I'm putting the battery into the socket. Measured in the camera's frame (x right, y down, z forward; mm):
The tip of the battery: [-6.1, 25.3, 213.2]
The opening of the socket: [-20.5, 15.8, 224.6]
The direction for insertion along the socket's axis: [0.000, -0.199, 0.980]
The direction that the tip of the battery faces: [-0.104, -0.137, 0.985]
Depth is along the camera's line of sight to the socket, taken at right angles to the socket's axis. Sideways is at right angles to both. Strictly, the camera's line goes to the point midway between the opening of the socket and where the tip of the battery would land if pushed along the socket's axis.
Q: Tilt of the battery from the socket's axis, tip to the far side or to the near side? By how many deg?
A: 5 deg to the far side
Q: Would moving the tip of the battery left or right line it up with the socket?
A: Left
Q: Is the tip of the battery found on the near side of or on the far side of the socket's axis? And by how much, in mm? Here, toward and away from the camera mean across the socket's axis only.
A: 4 mm to the far side
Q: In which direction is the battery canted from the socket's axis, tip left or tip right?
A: Left
